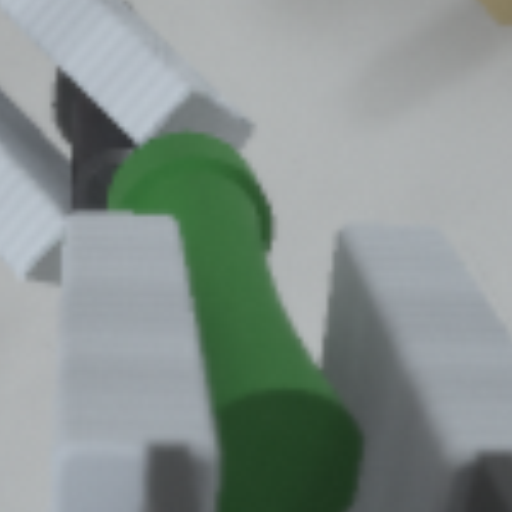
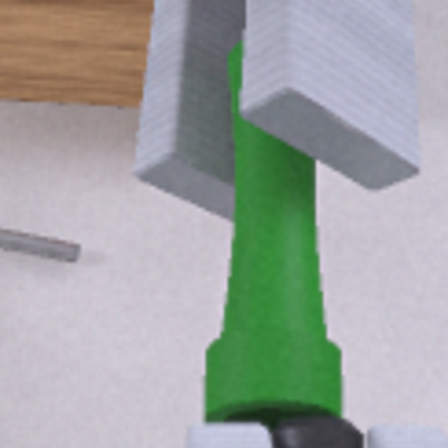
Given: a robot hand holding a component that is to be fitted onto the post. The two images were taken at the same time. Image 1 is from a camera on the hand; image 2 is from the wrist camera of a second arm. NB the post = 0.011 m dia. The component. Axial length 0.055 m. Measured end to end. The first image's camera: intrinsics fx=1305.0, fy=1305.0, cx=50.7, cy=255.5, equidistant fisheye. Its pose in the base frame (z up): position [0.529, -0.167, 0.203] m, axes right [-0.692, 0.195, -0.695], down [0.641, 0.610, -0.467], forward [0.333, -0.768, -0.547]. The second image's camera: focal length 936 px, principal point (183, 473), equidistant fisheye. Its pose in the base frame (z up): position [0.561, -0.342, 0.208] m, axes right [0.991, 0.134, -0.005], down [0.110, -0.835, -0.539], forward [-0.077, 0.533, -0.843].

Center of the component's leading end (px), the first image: (183, 204)
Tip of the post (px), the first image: (121, 199)
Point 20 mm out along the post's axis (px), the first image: (127, 251)
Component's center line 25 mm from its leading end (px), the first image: (216, 298)
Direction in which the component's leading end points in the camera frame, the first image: [-0.03, -0.38, 0.93]
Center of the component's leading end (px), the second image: (272, 424)
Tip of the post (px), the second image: (314, 423)
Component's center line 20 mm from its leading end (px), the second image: (274, 275)
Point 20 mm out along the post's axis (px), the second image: (309, 261)
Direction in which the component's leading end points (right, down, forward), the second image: [-0.04, 0.97, -0.25]
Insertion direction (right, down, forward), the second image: [0.00, 0.99, -0.15]
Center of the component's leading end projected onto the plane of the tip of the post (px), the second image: (272, 432)
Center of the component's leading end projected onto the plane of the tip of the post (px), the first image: (182, 201)

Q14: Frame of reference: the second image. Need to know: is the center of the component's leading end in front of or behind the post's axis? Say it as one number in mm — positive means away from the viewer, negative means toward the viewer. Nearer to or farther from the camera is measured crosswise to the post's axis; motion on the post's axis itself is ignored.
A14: 4.7

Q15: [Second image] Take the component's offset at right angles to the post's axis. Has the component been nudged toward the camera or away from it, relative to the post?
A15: Away from it

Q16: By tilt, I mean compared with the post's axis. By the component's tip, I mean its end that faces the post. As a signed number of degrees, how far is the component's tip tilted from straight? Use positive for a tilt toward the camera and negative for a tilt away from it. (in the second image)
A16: +6°

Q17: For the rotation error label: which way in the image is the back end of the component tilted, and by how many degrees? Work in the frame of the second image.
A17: Right, 2°

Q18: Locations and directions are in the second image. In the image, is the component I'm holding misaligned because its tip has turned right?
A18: No

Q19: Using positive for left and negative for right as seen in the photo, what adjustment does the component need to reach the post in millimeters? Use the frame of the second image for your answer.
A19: -4.9 mm
